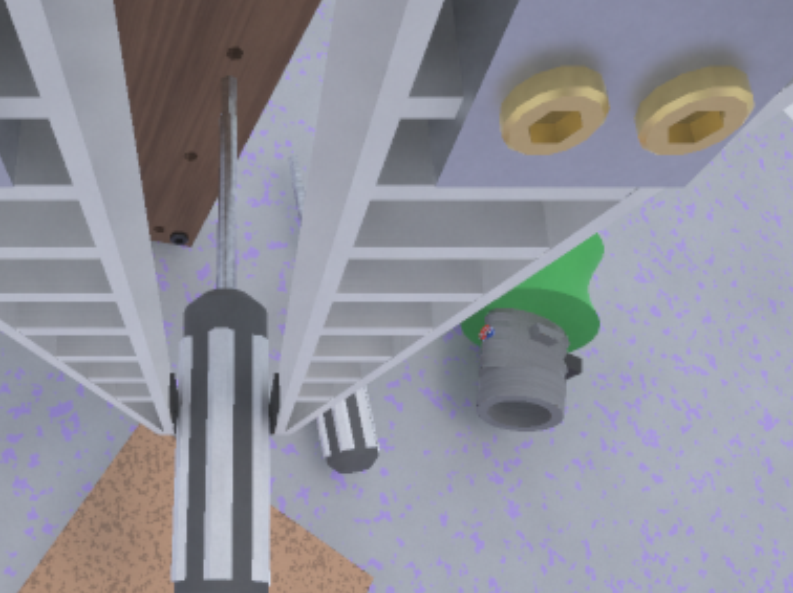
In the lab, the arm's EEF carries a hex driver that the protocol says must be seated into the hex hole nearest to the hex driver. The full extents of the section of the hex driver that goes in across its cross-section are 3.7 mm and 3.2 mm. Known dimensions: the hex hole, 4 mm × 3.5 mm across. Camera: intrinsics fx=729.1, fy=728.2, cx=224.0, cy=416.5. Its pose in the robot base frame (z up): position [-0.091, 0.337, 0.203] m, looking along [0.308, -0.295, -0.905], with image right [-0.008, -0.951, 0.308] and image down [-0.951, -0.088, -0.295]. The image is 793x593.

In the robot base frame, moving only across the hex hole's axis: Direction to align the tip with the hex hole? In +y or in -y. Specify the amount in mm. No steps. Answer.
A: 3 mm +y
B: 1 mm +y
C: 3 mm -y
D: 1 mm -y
D

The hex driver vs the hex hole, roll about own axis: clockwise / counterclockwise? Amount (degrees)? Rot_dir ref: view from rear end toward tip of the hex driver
Unclear from this view: somewhere between 3 degrees counterclockwise and 40 degrees counterclockwise. I'd look again from closer, or from another side.

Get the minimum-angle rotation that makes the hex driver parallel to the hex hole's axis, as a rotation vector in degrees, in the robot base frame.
[0, 0, 1]

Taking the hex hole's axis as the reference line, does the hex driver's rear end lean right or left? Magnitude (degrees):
left, 1 degree

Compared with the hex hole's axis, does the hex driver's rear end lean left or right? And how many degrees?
left, 1 degree

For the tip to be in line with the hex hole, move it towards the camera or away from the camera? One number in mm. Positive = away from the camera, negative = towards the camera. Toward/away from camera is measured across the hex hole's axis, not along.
-1

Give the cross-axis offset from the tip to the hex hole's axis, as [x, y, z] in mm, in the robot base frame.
[0.0, -1.0, 1.1]

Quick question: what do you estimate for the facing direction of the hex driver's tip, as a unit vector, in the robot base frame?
[1.00, -0.02, 0.00]

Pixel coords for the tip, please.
(229, 80)

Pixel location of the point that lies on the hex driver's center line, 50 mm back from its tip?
(225, 288)

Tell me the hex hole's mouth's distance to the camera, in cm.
17.7 cm

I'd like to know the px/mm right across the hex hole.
4.6

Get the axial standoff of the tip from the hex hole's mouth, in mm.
7 mm

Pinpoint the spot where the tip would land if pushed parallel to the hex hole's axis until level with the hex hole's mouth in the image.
(228, 56)
